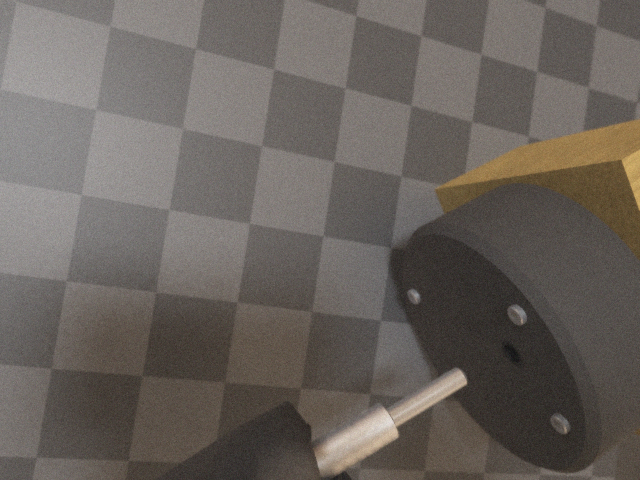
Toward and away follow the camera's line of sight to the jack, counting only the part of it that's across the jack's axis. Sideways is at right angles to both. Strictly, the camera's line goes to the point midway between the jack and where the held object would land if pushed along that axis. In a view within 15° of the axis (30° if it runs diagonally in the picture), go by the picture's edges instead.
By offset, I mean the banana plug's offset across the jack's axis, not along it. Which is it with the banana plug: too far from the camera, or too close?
Too close to the camera, 2.8 mm.
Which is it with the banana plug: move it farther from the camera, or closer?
Move it farther from the camera, 2.8 mm.
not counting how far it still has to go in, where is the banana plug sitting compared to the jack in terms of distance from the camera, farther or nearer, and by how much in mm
nearer, 2.8 mm
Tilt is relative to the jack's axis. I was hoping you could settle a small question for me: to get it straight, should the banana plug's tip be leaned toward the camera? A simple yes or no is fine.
No
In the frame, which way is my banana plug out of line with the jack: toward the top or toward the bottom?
top
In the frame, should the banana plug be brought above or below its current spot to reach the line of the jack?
Below
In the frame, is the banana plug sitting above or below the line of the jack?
Above
